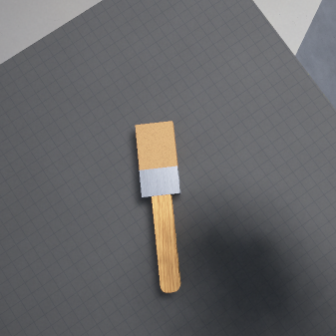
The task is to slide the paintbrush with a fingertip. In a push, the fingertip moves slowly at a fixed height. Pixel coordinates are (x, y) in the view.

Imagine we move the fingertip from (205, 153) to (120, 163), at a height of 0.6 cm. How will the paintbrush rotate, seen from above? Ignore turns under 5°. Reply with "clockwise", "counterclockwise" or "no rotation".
counterclockwise
